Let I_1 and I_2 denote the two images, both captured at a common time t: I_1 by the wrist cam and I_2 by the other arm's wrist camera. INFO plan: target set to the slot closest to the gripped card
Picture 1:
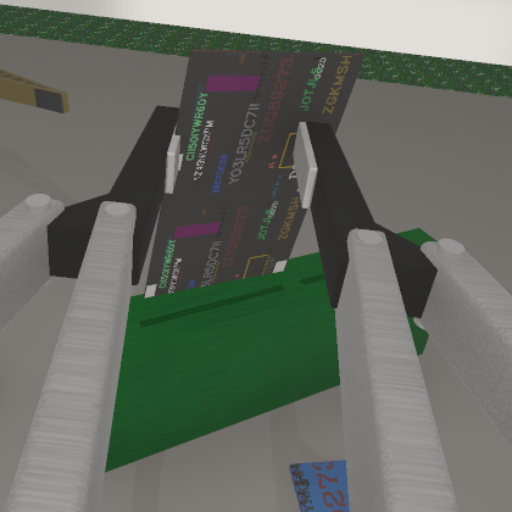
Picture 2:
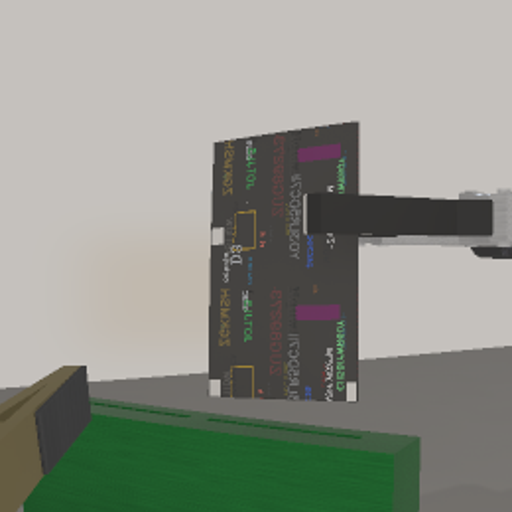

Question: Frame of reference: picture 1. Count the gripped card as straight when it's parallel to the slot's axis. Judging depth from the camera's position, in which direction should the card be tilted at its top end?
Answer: Away from the camera's position
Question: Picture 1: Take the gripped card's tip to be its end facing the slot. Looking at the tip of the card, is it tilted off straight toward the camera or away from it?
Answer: Away
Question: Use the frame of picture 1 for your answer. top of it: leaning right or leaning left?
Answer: right
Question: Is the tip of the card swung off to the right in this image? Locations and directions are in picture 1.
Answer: No.
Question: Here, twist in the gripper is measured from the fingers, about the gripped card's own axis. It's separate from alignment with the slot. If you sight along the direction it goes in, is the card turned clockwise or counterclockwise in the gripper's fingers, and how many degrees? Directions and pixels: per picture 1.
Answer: Counterclockwise, 28 degrees
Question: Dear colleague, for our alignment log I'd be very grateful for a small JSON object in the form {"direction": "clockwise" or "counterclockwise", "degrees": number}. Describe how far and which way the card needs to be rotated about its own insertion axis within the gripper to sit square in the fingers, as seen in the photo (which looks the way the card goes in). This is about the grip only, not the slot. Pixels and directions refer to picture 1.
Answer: {"direction": "clockwise", "degrees": 28}
